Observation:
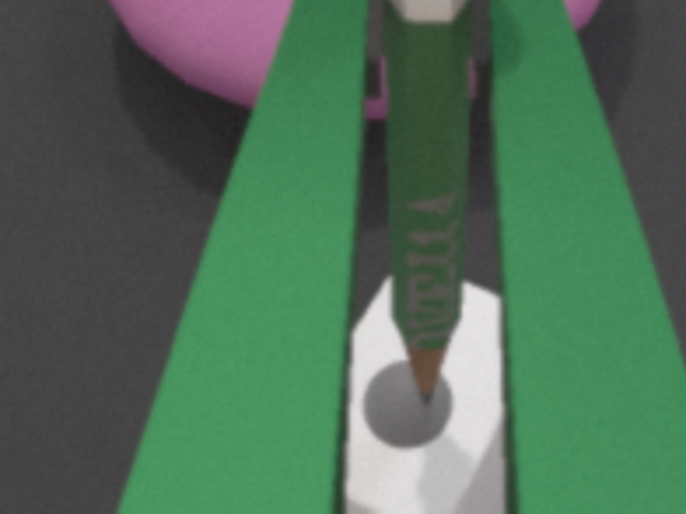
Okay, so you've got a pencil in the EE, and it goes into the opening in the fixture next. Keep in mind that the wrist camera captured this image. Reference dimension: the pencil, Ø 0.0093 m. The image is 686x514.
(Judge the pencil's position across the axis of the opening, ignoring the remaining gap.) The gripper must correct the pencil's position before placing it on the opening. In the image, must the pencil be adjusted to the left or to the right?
To the left

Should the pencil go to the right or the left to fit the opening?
It should go to the left.

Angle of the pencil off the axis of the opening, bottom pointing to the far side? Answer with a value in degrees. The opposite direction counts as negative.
6

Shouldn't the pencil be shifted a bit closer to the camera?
No

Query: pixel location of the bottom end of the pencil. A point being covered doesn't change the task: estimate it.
(426, 402)

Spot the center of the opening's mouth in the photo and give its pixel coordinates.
(407, 402)

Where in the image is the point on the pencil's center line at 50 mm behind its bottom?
(427, 184)

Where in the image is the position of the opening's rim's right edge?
(453, 400)

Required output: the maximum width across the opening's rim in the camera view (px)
92 px

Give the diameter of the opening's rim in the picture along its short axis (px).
88 px

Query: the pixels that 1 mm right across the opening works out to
7.1

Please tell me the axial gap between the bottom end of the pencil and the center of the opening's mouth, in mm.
2.1 mm

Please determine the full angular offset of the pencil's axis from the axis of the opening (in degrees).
6°
